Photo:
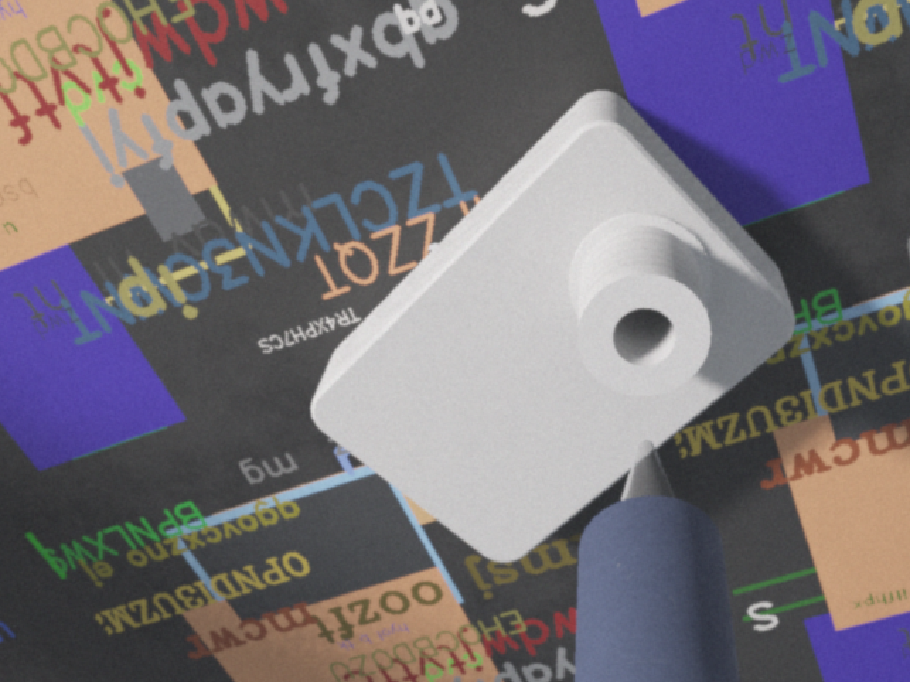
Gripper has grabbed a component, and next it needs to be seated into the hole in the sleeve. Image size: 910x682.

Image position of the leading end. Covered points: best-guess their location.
[645, 446]

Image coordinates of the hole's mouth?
[644, 337]

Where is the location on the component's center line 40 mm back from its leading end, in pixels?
[655, 656]

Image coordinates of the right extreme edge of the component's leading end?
[653, 445]

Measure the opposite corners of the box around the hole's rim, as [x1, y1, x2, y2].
[612, 308, 675, 365]

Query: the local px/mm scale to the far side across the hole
5.3

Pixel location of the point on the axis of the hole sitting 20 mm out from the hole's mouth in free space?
[648, 393]

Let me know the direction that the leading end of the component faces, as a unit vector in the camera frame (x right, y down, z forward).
[0.00, -0.63, 0.78]

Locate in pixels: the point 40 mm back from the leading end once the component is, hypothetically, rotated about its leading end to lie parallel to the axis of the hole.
[658, 641]

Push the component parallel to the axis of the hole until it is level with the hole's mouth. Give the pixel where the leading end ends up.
[636, 311]

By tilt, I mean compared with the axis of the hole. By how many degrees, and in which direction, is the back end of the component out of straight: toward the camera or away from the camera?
3°, away from the camera

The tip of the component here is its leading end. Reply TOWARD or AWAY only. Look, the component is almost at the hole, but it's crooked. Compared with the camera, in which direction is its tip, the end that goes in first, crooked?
TOWARD

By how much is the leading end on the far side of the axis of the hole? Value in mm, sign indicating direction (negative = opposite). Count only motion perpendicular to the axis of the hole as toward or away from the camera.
-4.9

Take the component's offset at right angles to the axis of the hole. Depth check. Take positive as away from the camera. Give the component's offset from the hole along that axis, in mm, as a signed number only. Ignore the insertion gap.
-4.9
